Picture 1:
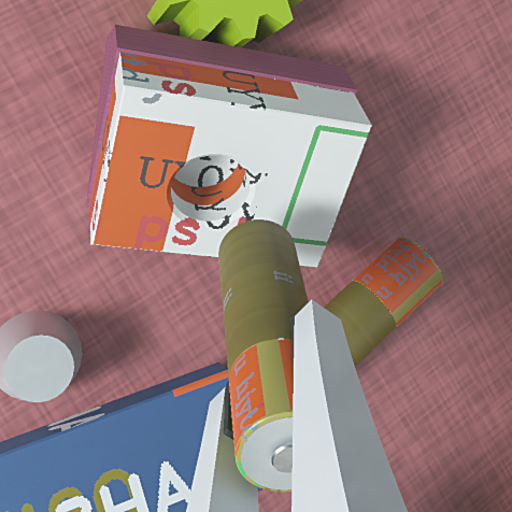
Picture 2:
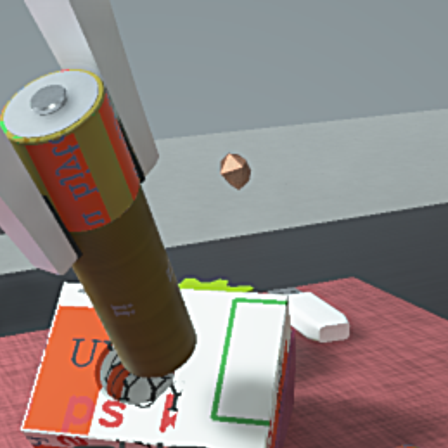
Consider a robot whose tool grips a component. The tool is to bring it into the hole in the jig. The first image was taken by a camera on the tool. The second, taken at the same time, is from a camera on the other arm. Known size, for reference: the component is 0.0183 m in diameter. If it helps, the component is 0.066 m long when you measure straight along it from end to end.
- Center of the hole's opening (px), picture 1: (211, 191)
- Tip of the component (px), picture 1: (256, 252)
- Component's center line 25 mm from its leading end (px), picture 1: (267, 314)
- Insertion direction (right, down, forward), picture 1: [-0.20, -0.56, 0.80]
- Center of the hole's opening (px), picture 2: (137, 368)
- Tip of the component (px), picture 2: (158, 346)
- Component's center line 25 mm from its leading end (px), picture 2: (125, 271)
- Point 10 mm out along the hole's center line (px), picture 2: (128, 347)
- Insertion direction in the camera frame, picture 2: [0.19, 0.45, 0.87]
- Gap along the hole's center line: 1.78 cm
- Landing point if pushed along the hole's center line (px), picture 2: (171, 384)
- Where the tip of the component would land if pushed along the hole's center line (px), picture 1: (244, 208)
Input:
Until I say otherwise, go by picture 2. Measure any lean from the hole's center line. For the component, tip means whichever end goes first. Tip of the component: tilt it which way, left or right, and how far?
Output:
3° to the left
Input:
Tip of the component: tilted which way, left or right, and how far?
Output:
3° to the right
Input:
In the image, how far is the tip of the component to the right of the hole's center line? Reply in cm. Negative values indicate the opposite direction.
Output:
0.66
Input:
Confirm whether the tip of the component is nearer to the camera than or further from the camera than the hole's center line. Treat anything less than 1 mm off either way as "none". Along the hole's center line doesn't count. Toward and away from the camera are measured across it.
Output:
Nearer
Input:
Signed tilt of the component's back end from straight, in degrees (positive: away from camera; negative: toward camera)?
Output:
+8°
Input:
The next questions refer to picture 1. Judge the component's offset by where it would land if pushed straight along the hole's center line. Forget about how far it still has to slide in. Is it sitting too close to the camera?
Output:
No
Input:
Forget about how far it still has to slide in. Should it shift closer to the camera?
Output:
Yes
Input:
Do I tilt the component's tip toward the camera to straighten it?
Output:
Yes.
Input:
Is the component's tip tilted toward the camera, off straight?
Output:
No.
